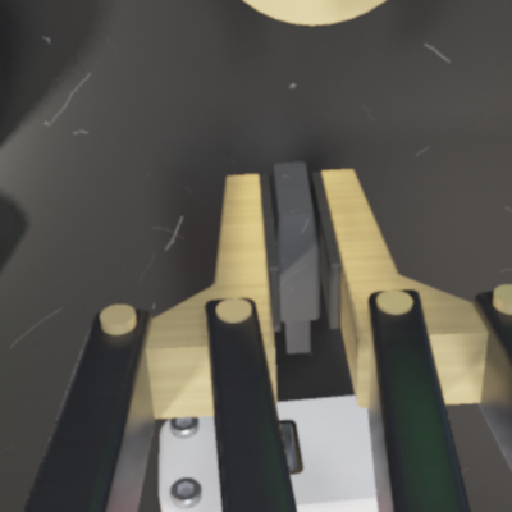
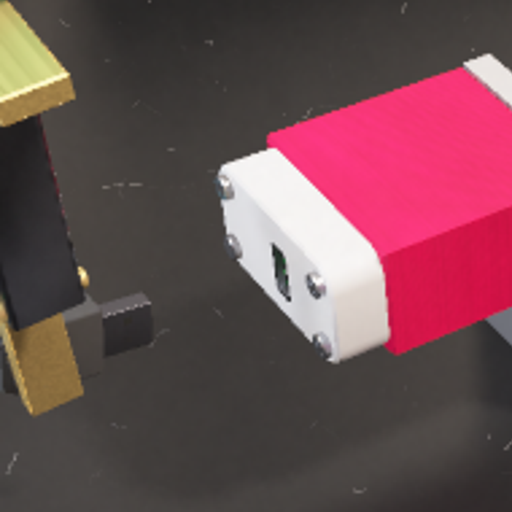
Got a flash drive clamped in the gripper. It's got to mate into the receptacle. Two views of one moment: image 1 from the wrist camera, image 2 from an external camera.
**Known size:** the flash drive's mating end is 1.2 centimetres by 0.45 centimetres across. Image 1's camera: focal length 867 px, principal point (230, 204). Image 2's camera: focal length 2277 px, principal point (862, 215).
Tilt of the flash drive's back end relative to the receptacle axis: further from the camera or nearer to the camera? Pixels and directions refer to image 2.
nearer

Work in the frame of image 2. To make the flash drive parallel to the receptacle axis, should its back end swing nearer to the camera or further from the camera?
further

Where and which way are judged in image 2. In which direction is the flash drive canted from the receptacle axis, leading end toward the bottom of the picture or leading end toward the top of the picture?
down

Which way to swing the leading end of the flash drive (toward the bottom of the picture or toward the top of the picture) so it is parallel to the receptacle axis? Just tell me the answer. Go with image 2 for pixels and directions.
up

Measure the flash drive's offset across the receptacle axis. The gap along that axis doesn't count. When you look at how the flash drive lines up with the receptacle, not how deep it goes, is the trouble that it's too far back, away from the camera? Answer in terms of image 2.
Yes

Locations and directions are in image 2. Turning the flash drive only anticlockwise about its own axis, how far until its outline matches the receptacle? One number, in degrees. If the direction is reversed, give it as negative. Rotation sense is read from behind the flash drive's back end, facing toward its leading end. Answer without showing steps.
3

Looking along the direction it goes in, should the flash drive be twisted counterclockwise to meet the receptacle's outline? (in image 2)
Yes.

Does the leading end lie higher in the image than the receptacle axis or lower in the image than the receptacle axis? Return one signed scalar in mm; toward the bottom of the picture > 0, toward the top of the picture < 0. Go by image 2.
-1.3
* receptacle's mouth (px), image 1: (283, 446)
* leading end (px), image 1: (296, 329)
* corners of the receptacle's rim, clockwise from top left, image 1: (268, 424), (291, 422), (298, 469), (274, 471)
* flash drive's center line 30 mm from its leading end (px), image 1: (293, 209)
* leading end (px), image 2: (147, 317)
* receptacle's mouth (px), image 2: (281, 272)
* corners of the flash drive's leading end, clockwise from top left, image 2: (142, 291), (151, 302), (152, 343), (143, 332)
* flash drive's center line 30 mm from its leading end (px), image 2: (18, 357)
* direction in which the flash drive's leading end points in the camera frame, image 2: [0.76, -0.26, 0.59]
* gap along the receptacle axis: 31.5 mm
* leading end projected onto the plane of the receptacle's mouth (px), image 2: (274, 269)
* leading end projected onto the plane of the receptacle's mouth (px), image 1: (298, 440)

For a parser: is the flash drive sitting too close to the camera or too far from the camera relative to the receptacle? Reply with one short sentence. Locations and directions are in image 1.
It is too far from the camera.

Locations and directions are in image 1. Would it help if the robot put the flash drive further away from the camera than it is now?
No

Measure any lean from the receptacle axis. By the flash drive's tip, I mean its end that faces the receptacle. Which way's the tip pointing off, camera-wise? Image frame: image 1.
Away from the camera.
